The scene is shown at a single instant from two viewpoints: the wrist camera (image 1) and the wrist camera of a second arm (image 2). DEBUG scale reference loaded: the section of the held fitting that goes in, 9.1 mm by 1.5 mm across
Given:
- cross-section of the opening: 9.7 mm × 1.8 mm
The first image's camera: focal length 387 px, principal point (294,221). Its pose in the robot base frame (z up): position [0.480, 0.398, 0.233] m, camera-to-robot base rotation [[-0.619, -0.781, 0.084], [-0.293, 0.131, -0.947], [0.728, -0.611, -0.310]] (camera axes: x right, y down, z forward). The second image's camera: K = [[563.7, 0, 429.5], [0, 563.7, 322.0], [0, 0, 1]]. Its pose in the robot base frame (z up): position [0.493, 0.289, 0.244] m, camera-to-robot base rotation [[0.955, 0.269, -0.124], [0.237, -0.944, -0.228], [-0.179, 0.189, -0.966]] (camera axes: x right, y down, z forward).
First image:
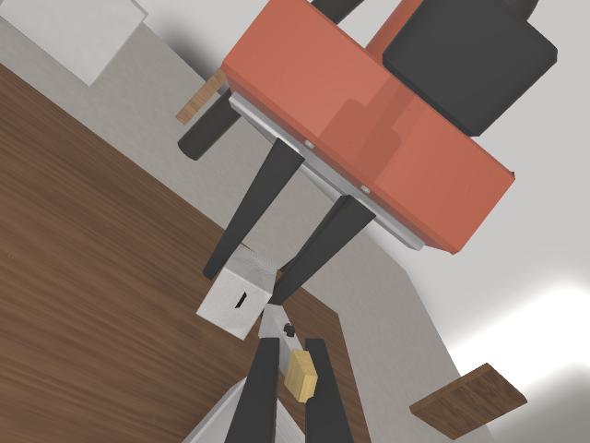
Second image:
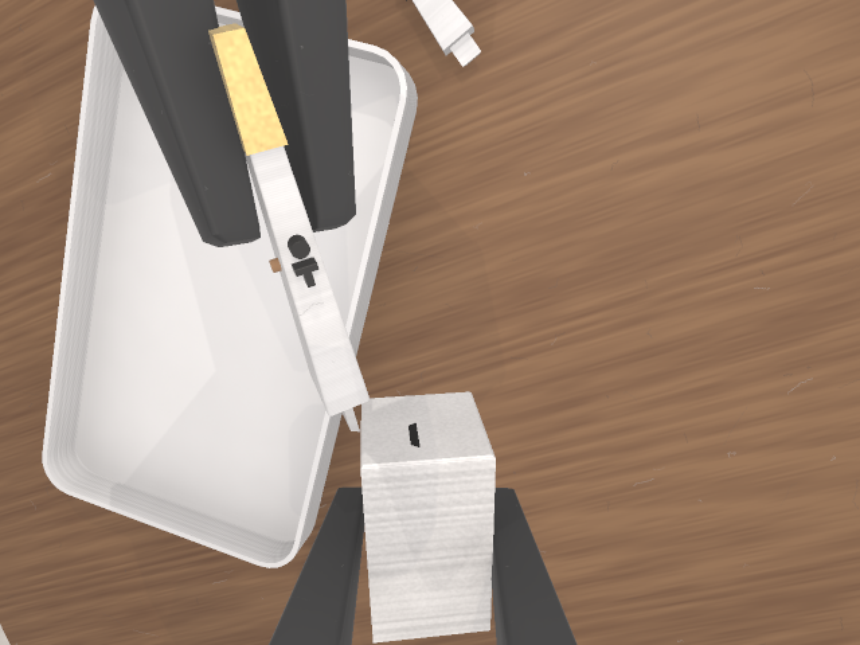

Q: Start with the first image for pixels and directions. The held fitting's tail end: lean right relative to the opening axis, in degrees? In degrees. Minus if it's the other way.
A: 12
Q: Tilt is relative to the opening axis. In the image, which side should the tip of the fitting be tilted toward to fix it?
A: Right
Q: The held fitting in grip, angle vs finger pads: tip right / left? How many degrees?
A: Left, 14 degrees
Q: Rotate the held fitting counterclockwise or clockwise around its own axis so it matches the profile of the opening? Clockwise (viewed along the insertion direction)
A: Clockwise
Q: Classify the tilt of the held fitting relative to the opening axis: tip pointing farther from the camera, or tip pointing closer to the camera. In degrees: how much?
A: Farther, 11 degrees
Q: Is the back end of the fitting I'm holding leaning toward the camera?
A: Yes.
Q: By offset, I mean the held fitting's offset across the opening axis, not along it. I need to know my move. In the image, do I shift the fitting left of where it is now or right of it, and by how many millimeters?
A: Left of it, 13 mm
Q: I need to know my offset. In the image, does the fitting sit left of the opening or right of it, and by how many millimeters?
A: Right of it, 13 mm
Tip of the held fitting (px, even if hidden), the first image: (267,314)
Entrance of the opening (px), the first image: (241,300)
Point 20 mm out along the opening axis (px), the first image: (234,319)
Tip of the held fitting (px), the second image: (349,419)
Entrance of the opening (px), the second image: (413,434)
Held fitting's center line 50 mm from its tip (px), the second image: (270,172)
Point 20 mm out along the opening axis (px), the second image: (411,345)
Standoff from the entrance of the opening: 7 mm
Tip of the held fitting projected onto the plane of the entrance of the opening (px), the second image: (351,448)
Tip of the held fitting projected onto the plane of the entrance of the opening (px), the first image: (268,308)
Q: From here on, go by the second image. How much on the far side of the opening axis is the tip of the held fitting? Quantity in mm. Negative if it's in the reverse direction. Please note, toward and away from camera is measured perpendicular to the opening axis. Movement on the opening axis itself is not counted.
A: -3
